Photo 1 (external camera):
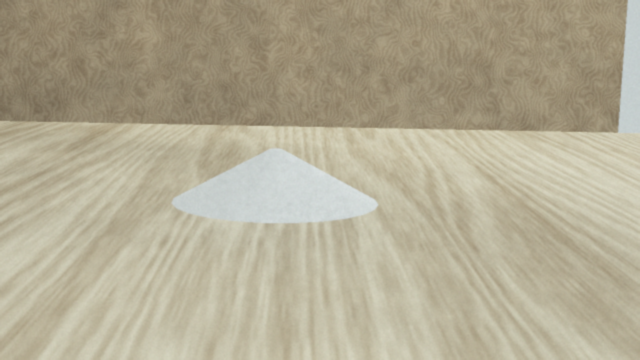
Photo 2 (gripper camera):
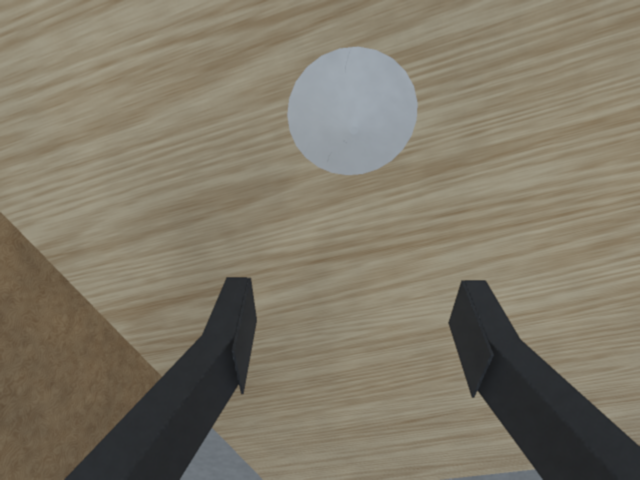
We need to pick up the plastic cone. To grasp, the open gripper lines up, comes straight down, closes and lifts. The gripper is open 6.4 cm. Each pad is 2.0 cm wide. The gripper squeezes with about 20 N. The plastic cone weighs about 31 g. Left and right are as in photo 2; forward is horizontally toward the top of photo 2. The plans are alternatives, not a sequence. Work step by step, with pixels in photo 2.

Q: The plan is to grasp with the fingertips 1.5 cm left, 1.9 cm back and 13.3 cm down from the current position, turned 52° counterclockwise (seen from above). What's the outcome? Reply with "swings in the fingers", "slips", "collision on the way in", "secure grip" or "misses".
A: Open fingertips: (286, 198) and (349, 124)
Their height above the table: 1.3 cm
Way in: a finger hits the plastic cone at (349, 128).
Answer: collision on the way in

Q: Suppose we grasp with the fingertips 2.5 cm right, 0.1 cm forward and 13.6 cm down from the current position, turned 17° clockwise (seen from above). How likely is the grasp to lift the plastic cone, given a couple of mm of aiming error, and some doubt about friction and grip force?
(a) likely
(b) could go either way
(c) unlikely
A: Open fingertips: (332, 116) and (432, 146)
Their height above the table: 1.0 cm
Way in: a finger hits the plastic cone at (332, 119).
Answer: c

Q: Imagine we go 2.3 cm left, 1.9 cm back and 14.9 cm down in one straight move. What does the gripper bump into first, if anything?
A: Path of the gripper's tip: (354, 301) to (304, 153)
Height above the table: 14.6 cm to -0.3 cm
After 13.5 cm, a finger hits the plastic cone at (360, 147).
Answer: The plastic cone

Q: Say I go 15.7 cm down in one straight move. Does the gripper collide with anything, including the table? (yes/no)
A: Path of the gripper's tip: (354, 301) to (340, 120)
Height above the table: 14.6 cm to -1.1 cm
After 13.9 cm, a finger hits the plastic cone at (396, 123).
Answer: yes
